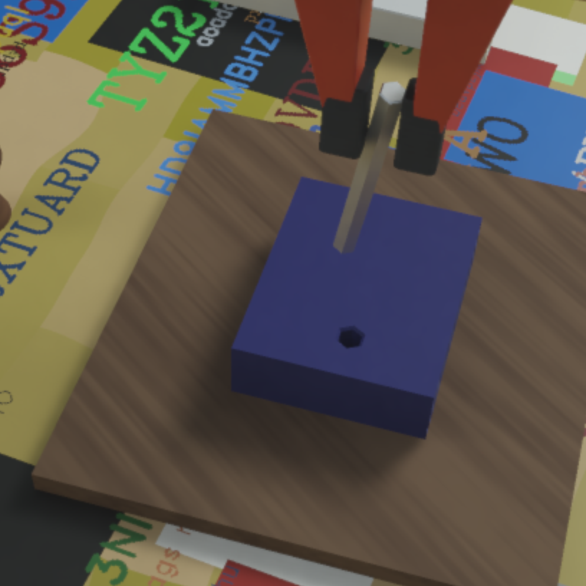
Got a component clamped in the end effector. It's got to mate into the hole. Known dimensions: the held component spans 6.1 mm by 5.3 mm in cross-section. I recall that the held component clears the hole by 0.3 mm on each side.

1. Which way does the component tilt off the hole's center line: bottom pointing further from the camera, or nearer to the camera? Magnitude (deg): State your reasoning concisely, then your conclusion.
Bottom at (344, 244)
50 mm back along its center line: (384, 121)
If it were straight, that would be at (360, 81)
The difference has a component of 31.4 px nearer to the camera
At about 3.09 px/mm, that's 31.4 / 3.09 = 10.2 mm
Its top leans asin(10.2 / 50) = 12° that way, so its bottom points further from the camera
So: 12° further

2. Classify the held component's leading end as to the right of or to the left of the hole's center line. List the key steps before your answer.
Bottom at (344, 244), hole at (350, 337)
Gap along the axis ≈ 31.8 mm
Pushed straight in, it lands at (336, 328)
Its miss has a component of 14.7 px to the left
Scale that way ≈ 3.8 px/mm
Offset = 14.7 / 3.8 = 3.9 mm
So: left

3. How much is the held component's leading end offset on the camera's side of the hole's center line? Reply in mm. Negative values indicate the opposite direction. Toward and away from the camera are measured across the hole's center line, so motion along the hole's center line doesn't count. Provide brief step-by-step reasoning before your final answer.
Bottom at (344, 244), hole at (350, 337)
Gap along the axis ≈ 31.8 mm
Pushed straight in, it lands at (336, 328)
Its miss has a component of 7.7 px further from the camera
Scale that way ≈ 2.91 px/mm
Offset = 7.7 / 2.91 = 2.6 mm
So: -2.6

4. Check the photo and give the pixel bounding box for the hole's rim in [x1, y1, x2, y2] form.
[338, 328, 362, 346]
